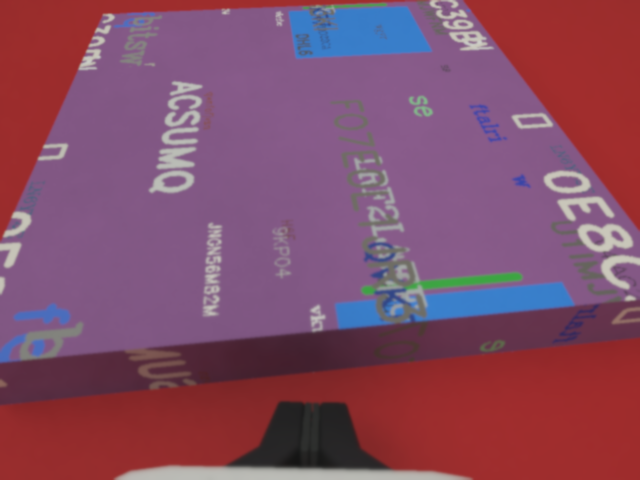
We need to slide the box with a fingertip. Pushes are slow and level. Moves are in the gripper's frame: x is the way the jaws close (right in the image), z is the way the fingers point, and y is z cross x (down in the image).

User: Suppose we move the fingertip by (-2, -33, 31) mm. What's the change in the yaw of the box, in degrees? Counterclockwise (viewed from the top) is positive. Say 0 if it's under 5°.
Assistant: 0
